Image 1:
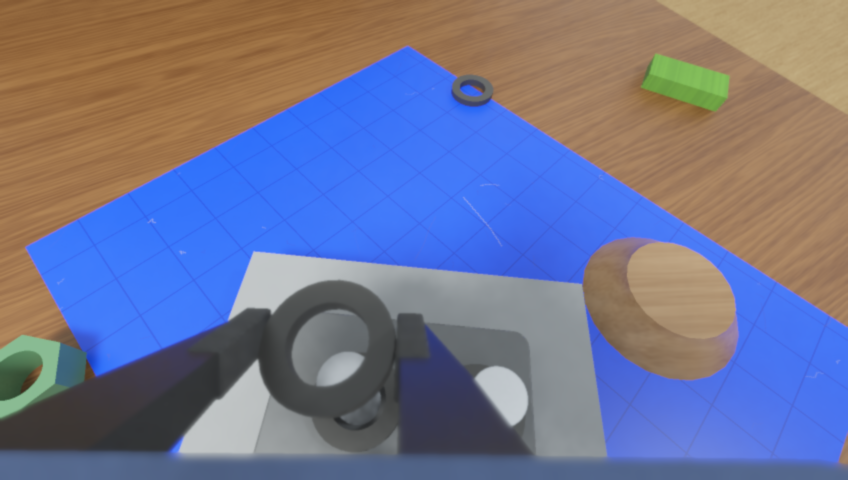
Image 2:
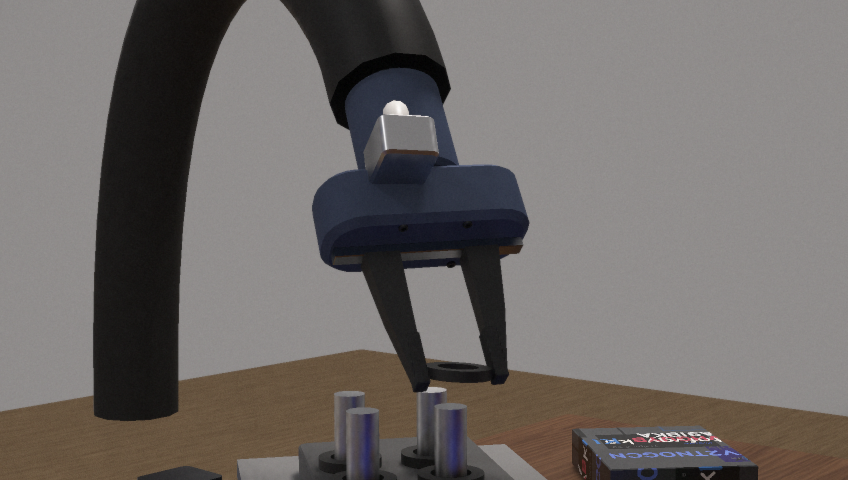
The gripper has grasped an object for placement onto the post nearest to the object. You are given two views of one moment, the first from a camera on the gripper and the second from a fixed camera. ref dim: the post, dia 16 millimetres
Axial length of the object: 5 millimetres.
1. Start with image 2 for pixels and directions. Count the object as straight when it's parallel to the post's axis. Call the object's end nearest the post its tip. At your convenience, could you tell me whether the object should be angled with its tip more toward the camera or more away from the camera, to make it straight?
Away
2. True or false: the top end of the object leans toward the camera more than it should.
False
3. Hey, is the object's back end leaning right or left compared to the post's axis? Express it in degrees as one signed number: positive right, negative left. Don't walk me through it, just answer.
3
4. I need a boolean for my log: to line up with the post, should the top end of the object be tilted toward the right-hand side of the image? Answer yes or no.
no
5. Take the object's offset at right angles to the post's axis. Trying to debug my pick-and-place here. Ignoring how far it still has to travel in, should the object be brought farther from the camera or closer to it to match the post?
Farther
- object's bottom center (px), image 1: (332, 347)
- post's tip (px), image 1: (345, 380)
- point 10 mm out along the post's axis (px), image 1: (340, 372)
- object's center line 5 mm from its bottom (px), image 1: (327, 342)
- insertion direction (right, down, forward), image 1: [-0.05, 0.52, 0.85]
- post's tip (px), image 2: (450, 406)
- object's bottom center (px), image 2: (457, 377)
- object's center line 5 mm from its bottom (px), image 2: (457, 367)
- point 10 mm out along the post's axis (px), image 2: (450, 386)
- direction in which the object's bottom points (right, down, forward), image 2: [-0.05, 1.00, 0.03]
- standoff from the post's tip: 15.0 mm
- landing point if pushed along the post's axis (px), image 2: (457, 408)
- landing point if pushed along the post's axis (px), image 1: (340, 361)
